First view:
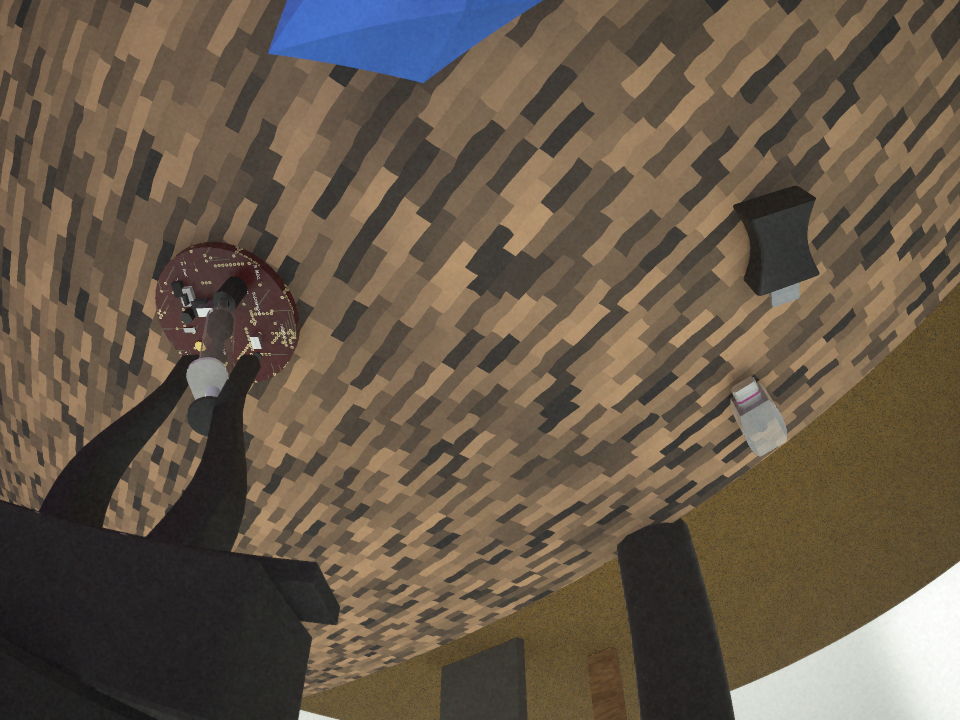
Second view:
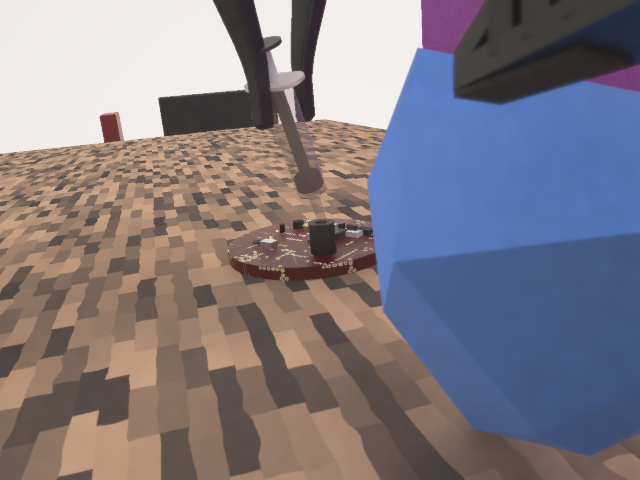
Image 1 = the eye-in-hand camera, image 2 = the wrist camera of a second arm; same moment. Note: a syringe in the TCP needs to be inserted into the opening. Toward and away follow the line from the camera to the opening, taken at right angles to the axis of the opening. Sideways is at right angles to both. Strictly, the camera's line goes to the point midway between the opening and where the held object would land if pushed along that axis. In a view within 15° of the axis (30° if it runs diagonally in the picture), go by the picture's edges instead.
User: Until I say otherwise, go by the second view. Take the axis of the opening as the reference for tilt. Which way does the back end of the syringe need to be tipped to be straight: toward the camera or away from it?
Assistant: The back end needs to be tipped away from the camera.
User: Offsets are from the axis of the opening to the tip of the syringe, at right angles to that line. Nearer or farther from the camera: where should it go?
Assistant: farther
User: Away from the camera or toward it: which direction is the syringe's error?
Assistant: Toward the camera.
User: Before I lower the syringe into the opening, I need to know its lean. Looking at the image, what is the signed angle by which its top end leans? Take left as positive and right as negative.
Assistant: 12.3°
